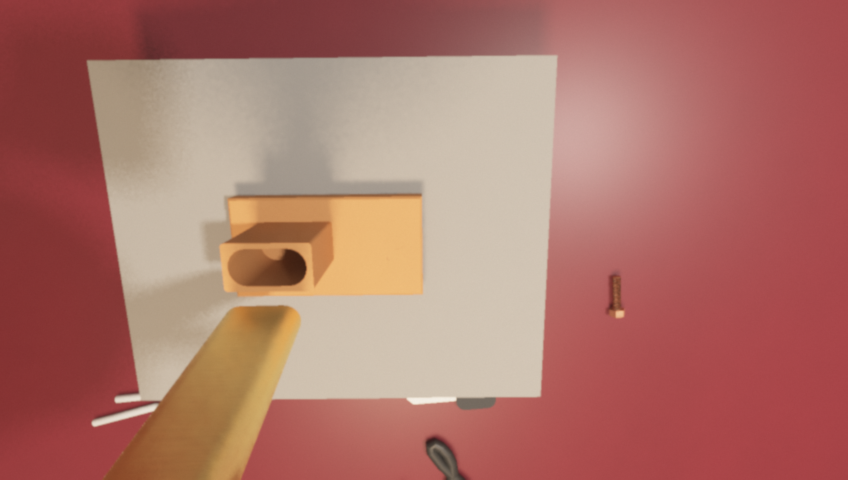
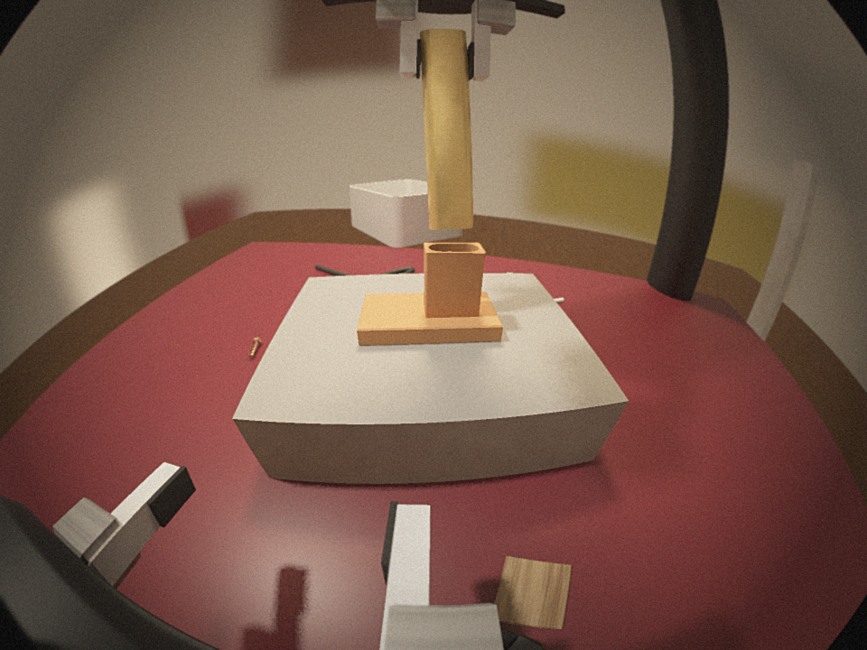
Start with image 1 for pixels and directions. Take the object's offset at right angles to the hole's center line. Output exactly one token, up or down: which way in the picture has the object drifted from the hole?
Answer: down
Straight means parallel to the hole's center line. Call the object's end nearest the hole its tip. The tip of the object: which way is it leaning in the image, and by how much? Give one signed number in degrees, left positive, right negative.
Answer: 3°
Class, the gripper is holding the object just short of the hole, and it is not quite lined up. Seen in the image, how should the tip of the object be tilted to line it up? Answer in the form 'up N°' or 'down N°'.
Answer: down 4°
